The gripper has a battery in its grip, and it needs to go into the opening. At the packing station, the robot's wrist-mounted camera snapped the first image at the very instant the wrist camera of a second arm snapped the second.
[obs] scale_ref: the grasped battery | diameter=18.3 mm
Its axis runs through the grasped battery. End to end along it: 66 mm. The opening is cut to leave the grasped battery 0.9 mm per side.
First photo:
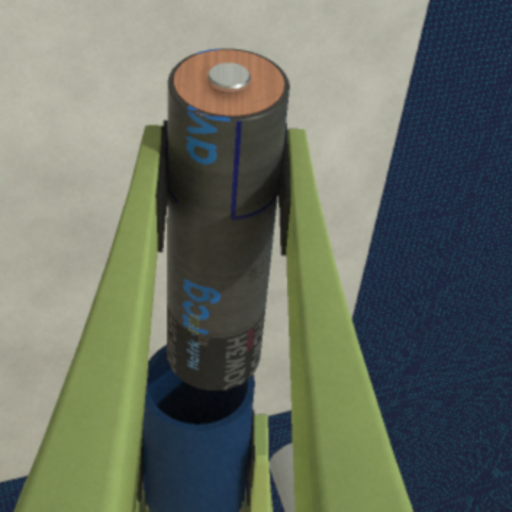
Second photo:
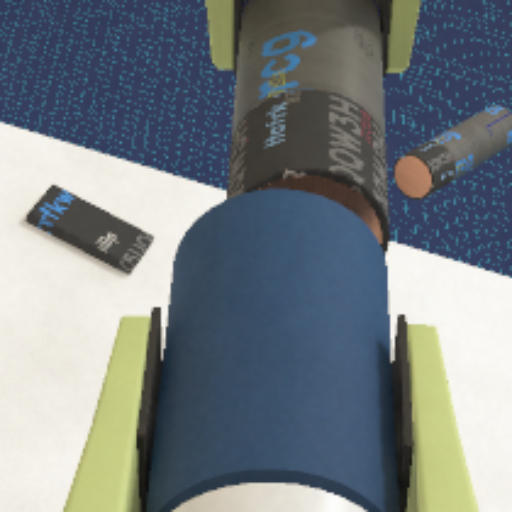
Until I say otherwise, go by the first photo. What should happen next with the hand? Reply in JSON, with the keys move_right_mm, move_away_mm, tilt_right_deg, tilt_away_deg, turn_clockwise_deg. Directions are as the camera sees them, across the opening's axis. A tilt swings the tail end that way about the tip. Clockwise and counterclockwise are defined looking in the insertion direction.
{"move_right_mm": -2.8, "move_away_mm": -0.9, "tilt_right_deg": 0, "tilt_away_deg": 1, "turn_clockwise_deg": 0}
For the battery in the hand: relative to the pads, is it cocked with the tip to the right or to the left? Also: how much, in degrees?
1 degree left
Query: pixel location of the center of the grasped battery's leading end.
x=213, y=352
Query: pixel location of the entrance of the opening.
x=198, y=381
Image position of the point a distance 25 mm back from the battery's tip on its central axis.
x=218, y=264
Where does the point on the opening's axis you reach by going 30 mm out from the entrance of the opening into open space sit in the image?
x=201, y=279
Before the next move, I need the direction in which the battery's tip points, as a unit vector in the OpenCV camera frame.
[-0.04, 0.75, 0.66]
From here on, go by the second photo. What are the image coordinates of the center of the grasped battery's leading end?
x=306, y=238
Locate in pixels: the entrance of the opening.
x=279, y=277
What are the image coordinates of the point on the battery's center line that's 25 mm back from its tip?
x=308, y=113
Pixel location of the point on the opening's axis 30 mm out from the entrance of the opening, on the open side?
x=284, y=123
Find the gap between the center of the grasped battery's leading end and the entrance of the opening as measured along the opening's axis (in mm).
8.3
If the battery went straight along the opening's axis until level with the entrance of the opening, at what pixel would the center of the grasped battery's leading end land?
x=306, y=285
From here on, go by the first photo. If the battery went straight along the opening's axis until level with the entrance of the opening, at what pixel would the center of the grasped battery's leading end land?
x=212, y=378
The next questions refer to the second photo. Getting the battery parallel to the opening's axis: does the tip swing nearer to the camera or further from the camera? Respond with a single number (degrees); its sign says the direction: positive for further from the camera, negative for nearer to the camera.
-1
